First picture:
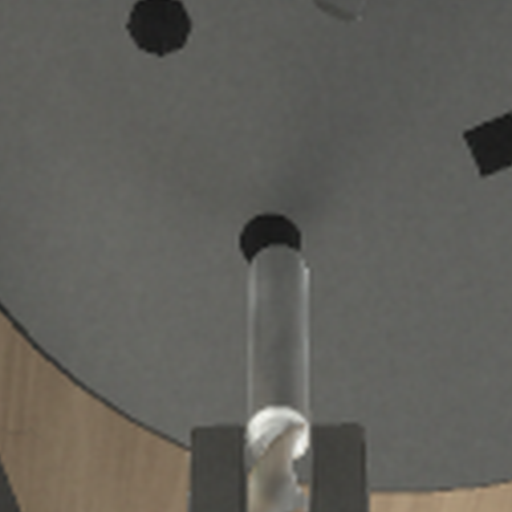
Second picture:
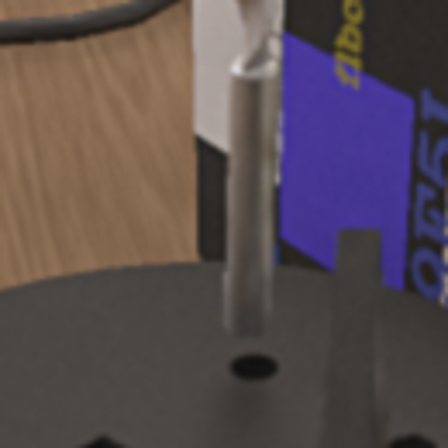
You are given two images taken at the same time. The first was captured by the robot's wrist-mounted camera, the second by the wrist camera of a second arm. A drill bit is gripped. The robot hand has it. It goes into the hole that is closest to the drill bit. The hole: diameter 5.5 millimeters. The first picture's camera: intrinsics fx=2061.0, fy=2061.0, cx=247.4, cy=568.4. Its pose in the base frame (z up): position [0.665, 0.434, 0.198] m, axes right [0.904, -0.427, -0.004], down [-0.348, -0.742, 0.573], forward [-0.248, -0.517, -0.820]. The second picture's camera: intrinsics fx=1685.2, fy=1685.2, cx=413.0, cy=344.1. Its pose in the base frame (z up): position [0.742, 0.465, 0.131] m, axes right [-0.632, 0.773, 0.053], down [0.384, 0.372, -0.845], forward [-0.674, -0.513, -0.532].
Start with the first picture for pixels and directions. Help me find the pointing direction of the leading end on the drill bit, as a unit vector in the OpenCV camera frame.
[0.01, -0.54, 0.84]
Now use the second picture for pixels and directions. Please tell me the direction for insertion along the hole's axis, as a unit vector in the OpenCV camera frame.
[-0.05, 0.85, 0.53]
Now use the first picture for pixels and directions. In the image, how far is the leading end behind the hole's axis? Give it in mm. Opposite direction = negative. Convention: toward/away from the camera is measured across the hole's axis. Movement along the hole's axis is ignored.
0.1
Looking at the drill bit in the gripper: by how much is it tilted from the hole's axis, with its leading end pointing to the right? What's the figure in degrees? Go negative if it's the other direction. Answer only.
0
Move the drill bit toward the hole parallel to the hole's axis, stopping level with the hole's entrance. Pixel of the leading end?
(277, 242)
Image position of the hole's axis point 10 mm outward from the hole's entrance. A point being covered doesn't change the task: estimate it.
(271, 294)
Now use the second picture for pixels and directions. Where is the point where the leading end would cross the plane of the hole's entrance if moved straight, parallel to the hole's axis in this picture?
(248, 368)
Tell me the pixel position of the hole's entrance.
(254, 367)
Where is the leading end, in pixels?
(248, 328)
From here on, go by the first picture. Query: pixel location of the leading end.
(278, 268)
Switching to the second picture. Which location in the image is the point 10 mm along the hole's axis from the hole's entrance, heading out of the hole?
(254, 286)
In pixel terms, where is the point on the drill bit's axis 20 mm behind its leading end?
(252, 159)
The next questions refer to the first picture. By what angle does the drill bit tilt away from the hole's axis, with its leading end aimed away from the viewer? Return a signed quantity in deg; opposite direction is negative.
2
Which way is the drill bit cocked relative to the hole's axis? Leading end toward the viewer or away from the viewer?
away
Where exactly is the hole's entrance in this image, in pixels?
(270, 241)
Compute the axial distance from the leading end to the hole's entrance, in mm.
5.0 mm
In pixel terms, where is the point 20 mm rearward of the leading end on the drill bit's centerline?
(278, 374)
